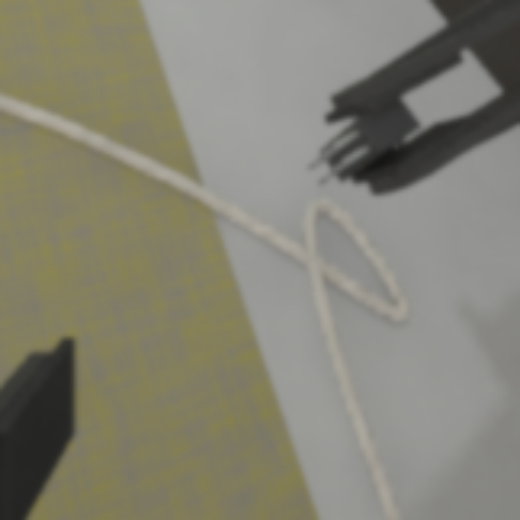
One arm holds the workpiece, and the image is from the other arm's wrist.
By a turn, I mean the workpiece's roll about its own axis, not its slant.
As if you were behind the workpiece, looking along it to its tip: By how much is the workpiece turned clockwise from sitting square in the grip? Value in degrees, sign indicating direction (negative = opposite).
16
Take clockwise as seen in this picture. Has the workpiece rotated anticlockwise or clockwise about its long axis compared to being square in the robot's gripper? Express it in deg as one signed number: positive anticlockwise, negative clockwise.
16
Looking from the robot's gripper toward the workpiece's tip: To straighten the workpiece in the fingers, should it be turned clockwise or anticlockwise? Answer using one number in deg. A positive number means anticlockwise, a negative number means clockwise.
16
